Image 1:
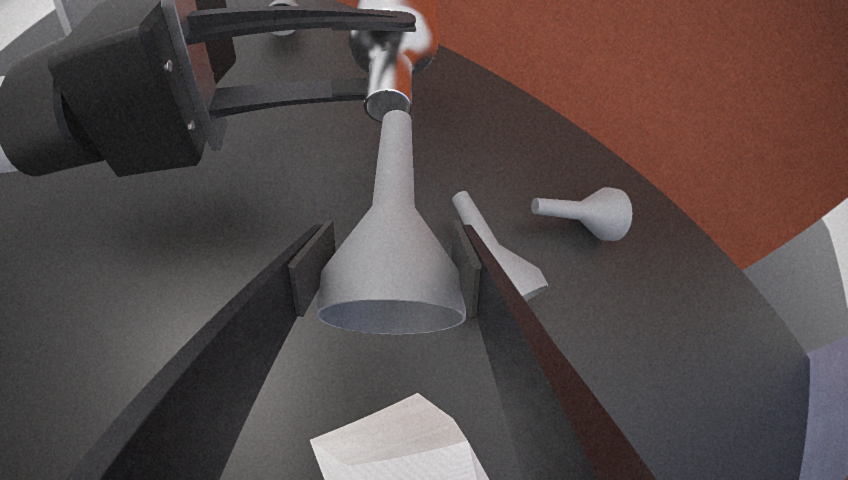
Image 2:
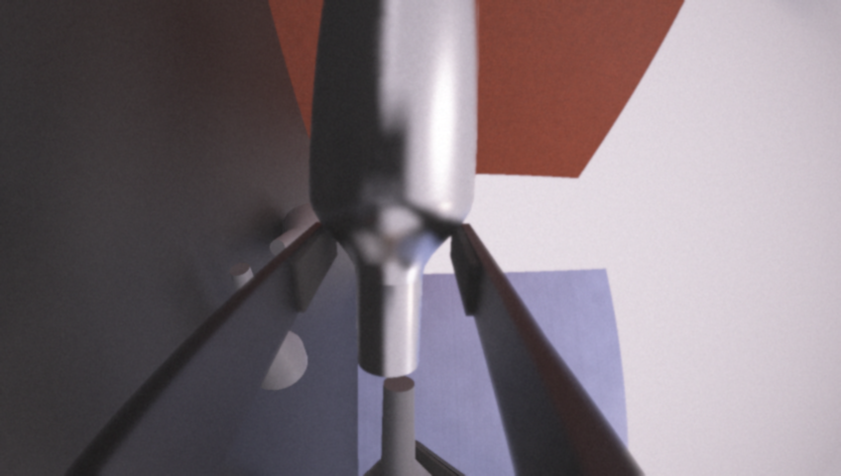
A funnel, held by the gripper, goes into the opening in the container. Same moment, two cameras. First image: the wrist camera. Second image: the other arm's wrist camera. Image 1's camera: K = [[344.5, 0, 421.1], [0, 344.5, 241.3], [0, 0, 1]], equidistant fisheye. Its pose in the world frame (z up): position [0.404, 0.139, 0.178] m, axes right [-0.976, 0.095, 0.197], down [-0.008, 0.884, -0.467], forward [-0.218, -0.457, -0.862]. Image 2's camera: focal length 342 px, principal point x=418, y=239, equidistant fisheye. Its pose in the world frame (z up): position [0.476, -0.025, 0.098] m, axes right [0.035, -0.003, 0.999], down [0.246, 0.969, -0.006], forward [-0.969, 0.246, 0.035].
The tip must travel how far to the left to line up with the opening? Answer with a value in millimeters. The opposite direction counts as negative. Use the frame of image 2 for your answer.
+3.4

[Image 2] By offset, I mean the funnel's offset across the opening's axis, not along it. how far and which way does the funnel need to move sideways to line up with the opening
3.4 mm left

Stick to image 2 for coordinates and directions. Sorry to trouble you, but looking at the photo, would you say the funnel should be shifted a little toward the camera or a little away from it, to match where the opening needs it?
toward

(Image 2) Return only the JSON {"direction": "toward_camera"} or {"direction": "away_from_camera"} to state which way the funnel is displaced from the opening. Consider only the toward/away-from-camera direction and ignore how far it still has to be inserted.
{"direction": "away_from_camera"}
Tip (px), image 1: x=397, y=120
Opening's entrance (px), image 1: x=387, y=107
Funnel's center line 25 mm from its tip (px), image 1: x=394, y=174
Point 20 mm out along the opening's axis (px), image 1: x=384, y=145
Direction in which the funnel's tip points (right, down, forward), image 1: [-0.01, -0.90, 0.44]
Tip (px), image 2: x=398, y=383
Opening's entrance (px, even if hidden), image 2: x=388, y=362
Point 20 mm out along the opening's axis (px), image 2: x=388, y=412
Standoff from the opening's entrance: 10.2 mm
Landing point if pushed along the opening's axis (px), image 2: x=399, y=356
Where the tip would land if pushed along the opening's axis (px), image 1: x=398, y=102
